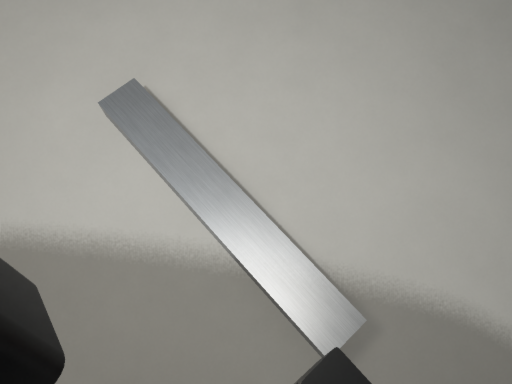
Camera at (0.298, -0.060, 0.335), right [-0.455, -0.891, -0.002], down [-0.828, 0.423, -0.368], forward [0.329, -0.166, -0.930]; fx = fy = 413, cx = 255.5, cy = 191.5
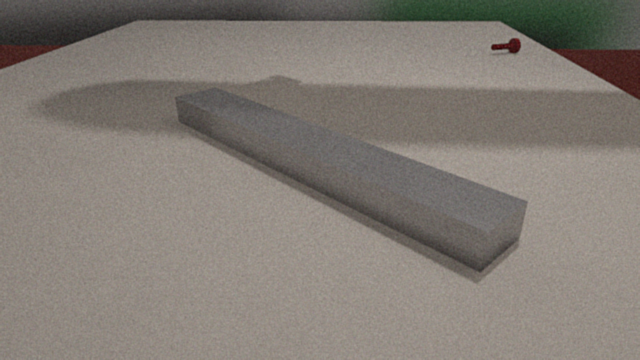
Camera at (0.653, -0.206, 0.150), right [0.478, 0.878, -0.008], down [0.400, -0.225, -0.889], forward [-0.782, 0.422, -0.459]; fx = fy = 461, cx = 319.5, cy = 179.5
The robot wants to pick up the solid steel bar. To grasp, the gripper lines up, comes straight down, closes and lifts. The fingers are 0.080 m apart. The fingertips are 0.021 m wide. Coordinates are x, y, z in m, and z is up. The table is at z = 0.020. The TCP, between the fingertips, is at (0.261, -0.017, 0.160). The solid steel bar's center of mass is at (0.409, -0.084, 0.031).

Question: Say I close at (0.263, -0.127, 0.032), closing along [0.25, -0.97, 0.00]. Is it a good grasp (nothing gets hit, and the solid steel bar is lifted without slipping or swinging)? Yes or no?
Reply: No
